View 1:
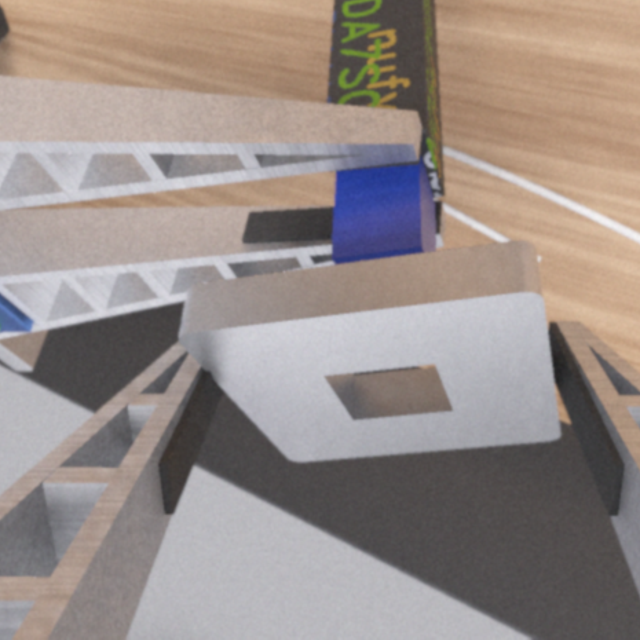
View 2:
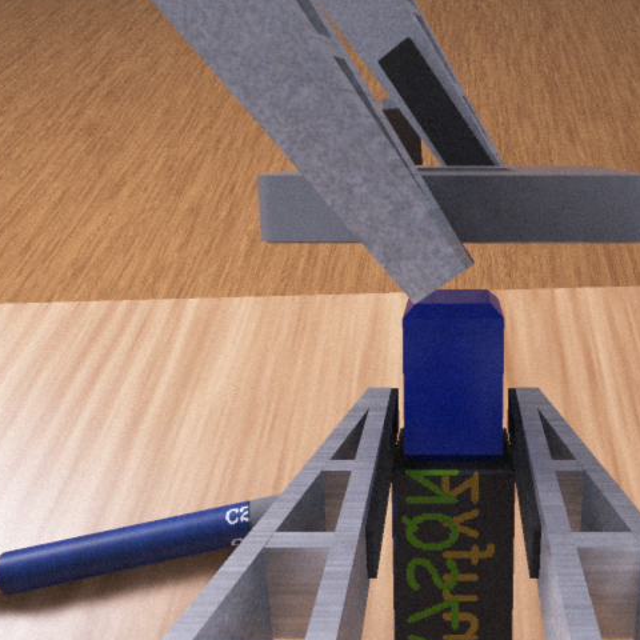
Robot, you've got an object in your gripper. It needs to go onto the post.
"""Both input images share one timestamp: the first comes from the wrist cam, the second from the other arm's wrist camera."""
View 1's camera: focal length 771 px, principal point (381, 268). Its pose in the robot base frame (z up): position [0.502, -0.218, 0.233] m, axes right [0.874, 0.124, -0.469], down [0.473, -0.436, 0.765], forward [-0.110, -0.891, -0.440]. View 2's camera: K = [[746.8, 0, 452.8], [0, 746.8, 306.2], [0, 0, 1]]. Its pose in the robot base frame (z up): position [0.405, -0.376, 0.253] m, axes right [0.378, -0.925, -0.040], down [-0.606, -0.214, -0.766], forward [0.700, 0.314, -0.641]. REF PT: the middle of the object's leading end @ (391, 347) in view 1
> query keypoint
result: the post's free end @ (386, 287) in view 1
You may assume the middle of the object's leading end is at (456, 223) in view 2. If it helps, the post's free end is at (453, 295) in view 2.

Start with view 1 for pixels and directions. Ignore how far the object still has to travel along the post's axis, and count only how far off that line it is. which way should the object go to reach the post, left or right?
left
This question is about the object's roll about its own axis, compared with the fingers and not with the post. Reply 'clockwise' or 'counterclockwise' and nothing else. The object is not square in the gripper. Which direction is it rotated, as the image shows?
counterclockwise
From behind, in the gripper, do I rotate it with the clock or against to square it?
with
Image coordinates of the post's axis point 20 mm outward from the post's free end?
(386, 393)
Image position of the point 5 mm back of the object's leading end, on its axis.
(391, 374)
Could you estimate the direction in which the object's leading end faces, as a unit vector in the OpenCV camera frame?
[0.00, -0.82, 0.57]
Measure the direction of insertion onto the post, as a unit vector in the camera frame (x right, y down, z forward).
[0.01, -0.82, 0.57]
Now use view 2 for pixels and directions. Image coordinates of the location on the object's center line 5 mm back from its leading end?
(456, 192)
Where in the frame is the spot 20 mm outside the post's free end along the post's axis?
(453, 169)
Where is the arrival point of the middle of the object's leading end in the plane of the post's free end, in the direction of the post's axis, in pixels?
(456, 295)
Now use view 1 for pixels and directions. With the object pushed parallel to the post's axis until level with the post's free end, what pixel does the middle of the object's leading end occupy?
(391, 288)
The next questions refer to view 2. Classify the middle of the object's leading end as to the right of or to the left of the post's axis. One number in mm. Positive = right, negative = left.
0.5
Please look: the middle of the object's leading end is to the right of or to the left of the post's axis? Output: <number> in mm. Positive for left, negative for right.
-0.5
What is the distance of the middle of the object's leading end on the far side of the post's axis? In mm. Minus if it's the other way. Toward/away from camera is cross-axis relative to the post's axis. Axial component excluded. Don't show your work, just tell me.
0.7
